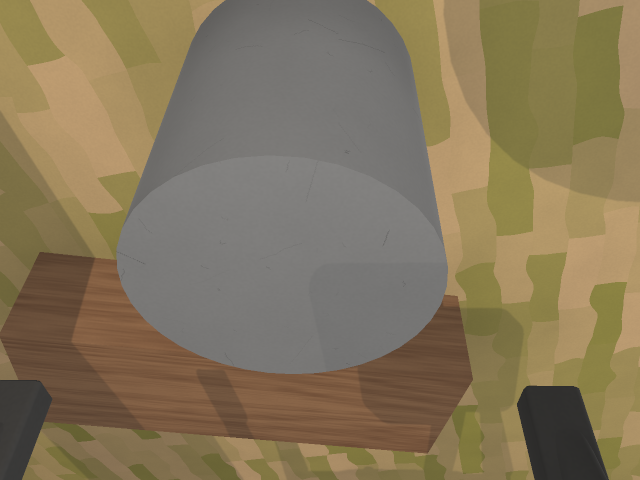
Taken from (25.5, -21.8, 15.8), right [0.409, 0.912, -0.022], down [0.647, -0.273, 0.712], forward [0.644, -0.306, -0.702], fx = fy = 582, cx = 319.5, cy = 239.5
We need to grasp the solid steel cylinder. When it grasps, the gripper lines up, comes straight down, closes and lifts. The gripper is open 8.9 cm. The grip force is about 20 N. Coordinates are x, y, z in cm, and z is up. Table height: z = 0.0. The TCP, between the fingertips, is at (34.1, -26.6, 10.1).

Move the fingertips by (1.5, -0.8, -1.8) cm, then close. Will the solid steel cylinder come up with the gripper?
No

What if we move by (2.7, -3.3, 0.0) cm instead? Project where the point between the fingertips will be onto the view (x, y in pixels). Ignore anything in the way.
(207, 474)

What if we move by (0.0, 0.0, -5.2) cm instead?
(295, 205)
